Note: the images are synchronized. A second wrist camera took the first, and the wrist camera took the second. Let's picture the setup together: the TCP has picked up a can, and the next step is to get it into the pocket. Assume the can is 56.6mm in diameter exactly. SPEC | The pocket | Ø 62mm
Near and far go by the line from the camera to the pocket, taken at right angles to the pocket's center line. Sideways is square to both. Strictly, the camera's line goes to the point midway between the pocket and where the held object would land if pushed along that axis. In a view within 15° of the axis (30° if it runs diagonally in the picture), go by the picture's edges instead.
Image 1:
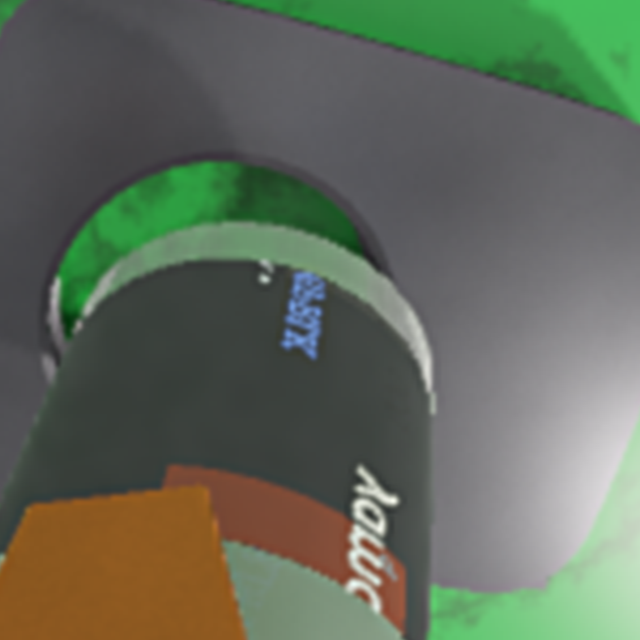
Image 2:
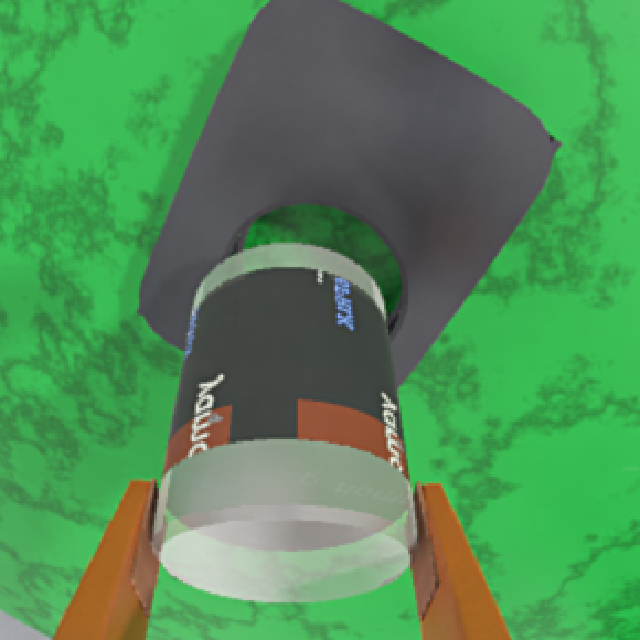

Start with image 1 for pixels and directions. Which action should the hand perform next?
Tilt the can's rear end 16 degrees to the right and 13 degrees nearer to the camera, pivoting on its leading end. Move the can 4.0 mm to the left. Then guide it straight in.
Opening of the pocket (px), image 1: (220, 330)
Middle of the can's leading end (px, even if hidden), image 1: (253, 369)
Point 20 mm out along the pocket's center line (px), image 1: (228, 373)
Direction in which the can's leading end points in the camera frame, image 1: [0.18, -0.50, 0.84]
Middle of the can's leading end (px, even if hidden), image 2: (288, 315)
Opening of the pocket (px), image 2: (311, 292)
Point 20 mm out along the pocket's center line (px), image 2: (298, 320)
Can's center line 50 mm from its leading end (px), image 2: (286, 460)
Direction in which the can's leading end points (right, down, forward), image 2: [0.01, -0.63, 0.78]
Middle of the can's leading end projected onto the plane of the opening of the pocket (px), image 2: (306, 281)
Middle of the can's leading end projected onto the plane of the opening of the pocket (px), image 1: (239, 316)

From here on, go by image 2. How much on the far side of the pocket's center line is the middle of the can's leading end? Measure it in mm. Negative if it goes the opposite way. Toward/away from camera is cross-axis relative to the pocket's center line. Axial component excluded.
-3.0

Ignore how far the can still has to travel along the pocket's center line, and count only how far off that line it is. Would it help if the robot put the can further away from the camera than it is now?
Yes
